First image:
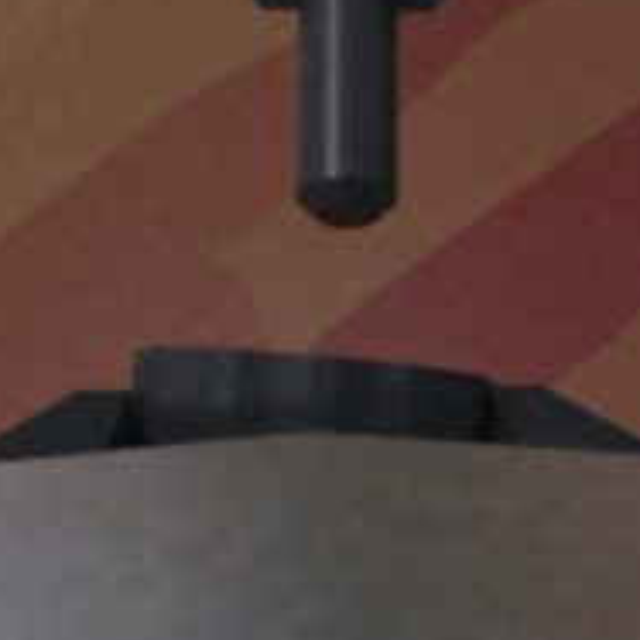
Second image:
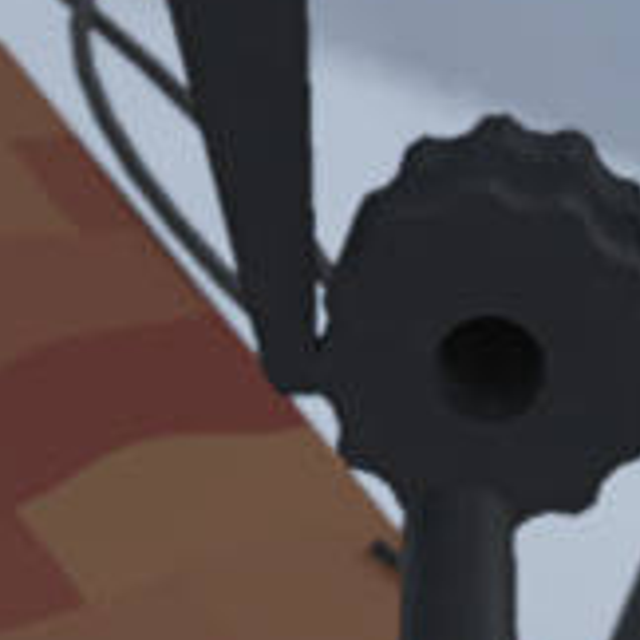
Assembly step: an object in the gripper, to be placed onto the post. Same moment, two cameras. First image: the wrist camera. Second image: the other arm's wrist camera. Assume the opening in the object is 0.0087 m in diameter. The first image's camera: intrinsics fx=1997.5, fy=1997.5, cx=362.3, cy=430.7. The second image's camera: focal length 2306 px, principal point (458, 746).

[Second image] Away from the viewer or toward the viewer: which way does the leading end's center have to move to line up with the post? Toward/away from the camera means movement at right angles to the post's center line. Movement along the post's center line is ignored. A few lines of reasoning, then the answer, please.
The second image: leading end at (489, 370), post at (458, 515)
The first image: leading end at (315, 365), post at (347, 216)
Let g be the gap along the axis, d the offset away from the second image's camera, and s the offset to the right in the second image
s ≈ 2.4 mm
In the second image it looks 11.0 mm out along the axis: 0.64 g - 0.76 d + 0.01 s = 11.0
In the first image it looks 11.4 mm out along the axis: 0.92 g + 0.4 d - 0.01 s = 11.4
Solving: g = 13.7 mm, d = -2.9 mm
Answer: Away
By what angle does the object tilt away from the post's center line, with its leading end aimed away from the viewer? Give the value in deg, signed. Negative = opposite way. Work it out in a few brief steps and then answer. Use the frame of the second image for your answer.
Leading end at (489, 370)
20 mm back along its center line: (504, 286)
If it were straight, that would be at (487, 223)
The difference has a component of 56.7 px away from the viewer
At about 10.22 px/mm, that's 56.7 / 10.22 = 5.5 mm
Its back end leans asin(5.5 / 20) = 16° that way, so its leading end points toward the viewer
Answer: -16
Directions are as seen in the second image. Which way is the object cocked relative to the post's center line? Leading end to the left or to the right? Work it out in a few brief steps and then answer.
Leading end at (489, 370)
20 mm back along its center line: (504, 286)
If it were straight, that would be at (487, 223)
The difference has a component of 17.6 px to the right
At about 12.03 px/mm, that's 17.6 / 12.03 = 1.5 mm
Its back end leans asin(1.5 / 20) = 4° that way, so its leading end points to the left
Answer: Left
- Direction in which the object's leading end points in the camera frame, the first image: [0.08, -1.00, 0.03]
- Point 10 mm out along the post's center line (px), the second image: (458, 430)
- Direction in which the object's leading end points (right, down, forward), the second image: [-0.08, 0.49, -0.87]
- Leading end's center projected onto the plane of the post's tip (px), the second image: (491, 484)
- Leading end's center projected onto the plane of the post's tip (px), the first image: (317, 201)
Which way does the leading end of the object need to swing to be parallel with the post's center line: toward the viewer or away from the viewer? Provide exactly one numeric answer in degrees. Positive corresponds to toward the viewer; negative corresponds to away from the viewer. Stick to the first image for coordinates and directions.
-16
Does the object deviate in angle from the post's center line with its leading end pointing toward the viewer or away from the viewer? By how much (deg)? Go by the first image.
Toward, 16°
